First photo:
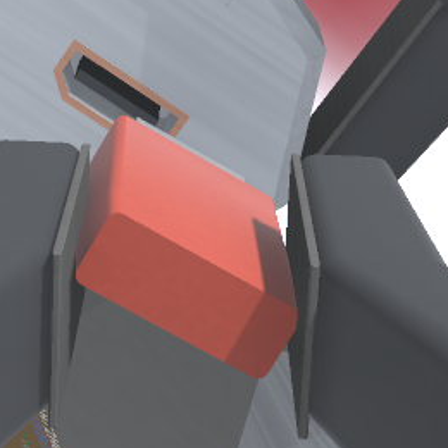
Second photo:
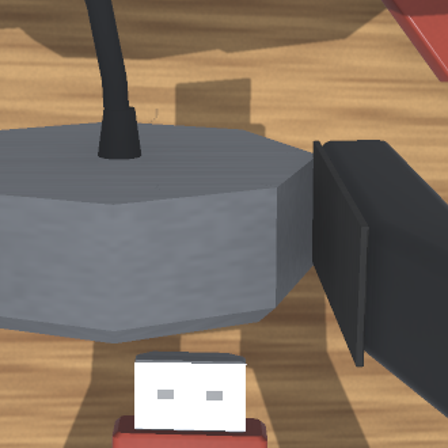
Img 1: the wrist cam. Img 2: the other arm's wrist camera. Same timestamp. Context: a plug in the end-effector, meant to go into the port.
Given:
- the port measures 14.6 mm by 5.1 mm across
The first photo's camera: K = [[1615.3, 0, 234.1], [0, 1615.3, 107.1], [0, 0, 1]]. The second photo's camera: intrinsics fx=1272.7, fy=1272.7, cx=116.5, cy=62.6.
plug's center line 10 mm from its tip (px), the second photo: (189, 433)
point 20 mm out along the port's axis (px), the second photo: (121, 429)
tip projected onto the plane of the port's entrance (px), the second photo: (190, 280)
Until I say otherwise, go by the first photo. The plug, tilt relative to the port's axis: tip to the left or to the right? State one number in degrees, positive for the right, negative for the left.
-1
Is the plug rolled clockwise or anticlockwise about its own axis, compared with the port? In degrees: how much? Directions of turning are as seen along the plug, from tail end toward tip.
4° anticlockwise
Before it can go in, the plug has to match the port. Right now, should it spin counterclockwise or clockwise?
clockwise
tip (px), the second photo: (190, 356)
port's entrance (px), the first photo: (116, 101)
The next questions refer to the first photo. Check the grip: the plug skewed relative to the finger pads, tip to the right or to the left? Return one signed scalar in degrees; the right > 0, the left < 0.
-2
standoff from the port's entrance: 10.0 mm
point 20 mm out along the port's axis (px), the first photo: (106, 153)
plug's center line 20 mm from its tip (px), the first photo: (183, 212)
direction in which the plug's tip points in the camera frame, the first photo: [-0.05, -0.22, 0.97]
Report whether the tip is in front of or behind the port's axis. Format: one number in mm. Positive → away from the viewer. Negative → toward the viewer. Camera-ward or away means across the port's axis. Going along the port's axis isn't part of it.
+3.4
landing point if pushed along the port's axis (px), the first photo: (181, 136)
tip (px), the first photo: (180, 163)
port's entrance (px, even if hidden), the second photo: (120, 278)
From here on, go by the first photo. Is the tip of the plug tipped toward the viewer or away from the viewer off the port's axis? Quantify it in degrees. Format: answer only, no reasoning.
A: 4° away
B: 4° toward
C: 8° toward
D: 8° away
A
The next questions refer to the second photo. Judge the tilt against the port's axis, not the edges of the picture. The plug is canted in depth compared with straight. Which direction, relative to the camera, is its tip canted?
Away from the camera
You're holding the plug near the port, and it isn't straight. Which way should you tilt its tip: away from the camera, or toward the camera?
toward
